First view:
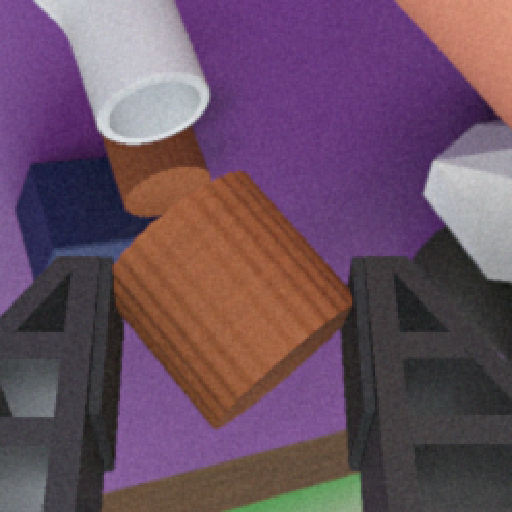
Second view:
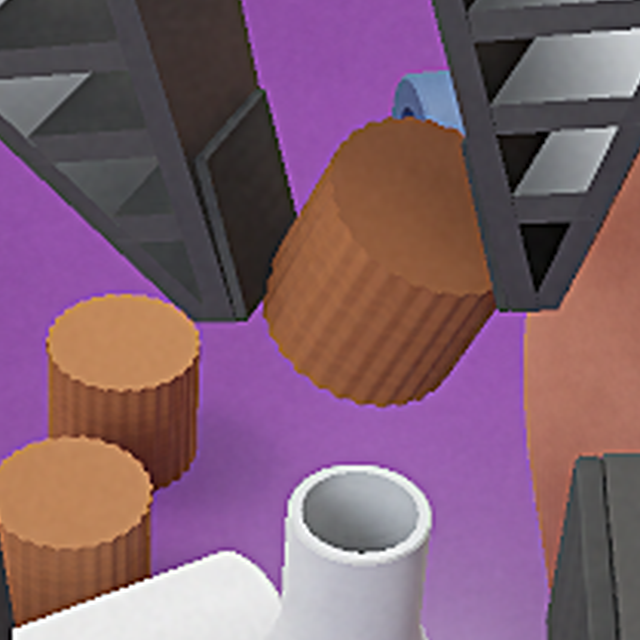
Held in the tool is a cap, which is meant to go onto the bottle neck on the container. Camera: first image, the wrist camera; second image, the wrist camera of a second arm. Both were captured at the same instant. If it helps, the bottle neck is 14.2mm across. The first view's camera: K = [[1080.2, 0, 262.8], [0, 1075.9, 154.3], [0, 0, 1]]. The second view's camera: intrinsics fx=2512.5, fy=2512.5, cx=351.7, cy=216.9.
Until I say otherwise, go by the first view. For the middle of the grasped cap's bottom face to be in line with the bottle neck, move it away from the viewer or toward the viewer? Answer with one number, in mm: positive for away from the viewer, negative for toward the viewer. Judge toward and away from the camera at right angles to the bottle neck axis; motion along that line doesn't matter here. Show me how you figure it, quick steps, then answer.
The first view: leading end at (177, 234), bottle neck at (155, 110)
The second view: leading end at (359, 318), bottle neck at (359, 511)
Let g be the gap along the axis, d the offset away from the first view's camera, and s the offset to the right in the first view
s ≈ -2.4 mm
In the first view it looks 13.4 mm out along the axis: 0.85 g + 0.53 d + 0.01 s = 13.4
In the second view it looks 18.3 mm out along the axis: 0.73 g - 0.68 d - 0.09 s = 18.3
Solving: g = 19.4 mm, d = -5.8 mm
So: 5.8

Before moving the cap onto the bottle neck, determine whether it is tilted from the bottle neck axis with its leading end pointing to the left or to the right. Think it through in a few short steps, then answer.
Leading end at (177, 234)
10 mm back along its center line: (236, 304)
If it were straight, that would be at (205, 316)
The difference has a component of 32.8 px to the right
At about 9.57 px/mm, that's 32.8 / 9.57 = 3.4 mm
Its tail end leans asin(3.4 / 10) = 20° that way, so its leading end points to the left
So: Left

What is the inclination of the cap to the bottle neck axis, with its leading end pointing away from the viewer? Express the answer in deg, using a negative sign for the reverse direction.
-10

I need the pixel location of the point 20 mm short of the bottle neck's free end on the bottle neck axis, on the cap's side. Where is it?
(206, 252)

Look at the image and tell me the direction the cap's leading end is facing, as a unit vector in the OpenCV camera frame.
[-0.65, -0.72, 0.25]

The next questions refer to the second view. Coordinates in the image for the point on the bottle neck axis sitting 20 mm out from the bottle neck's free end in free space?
(373, 355)

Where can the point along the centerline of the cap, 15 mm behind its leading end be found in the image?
(419, 226)

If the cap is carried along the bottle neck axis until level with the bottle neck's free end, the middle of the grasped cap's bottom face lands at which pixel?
(347, 468)

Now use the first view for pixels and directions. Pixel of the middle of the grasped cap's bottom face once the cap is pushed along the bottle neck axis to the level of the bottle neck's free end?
(127, 92)

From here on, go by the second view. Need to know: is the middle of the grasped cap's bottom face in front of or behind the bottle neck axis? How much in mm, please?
Behind, 6.1 mm

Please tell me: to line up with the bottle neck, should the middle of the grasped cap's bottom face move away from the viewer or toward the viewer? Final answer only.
Toward
